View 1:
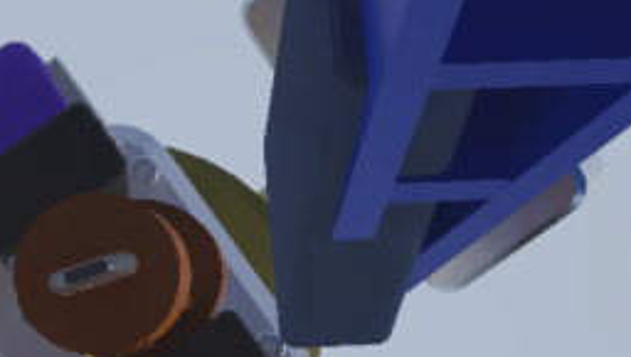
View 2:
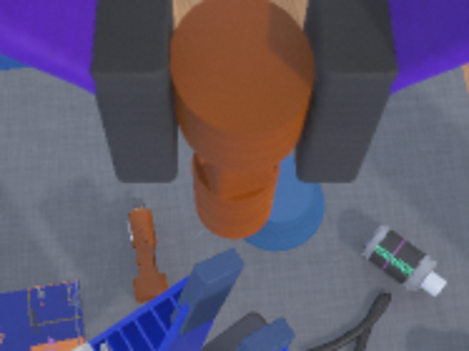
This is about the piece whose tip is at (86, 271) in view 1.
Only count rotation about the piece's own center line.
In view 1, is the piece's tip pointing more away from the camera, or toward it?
Toward
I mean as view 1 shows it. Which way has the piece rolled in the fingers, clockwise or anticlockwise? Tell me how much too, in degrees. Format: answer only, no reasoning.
Clockwise, 17.7°
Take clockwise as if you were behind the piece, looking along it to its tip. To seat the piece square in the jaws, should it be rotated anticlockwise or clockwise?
Clockwise
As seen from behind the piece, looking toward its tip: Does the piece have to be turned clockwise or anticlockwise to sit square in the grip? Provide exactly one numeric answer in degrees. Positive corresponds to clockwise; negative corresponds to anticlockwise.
+17.7
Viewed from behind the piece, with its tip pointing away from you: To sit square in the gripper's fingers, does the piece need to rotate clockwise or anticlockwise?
Clockwise
